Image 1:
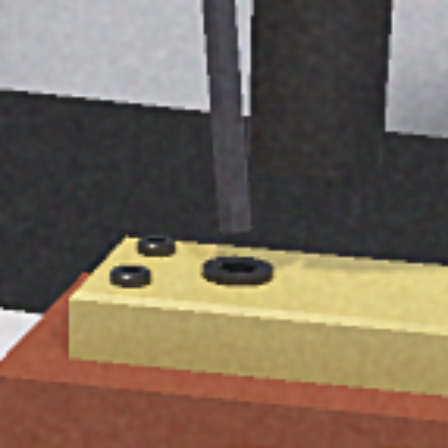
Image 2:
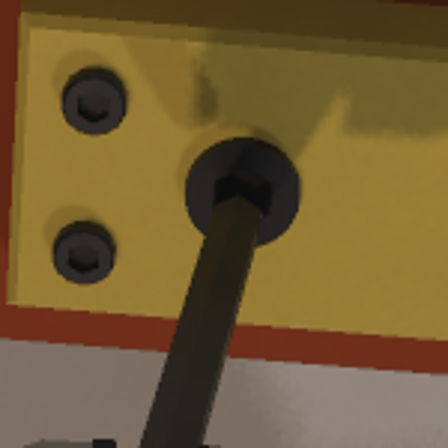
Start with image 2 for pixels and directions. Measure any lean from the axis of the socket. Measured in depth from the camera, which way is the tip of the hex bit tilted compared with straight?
Away from the camera
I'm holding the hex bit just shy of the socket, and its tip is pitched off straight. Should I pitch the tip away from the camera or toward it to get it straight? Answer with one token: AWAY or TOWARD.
TOWARD
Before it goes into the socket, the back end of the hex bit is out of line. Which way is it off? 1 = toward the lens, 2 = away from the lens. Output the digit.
1
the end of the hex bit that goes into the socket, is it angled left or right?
right
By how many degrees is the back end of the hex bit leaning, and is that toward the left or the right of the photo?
6°, toward the left.
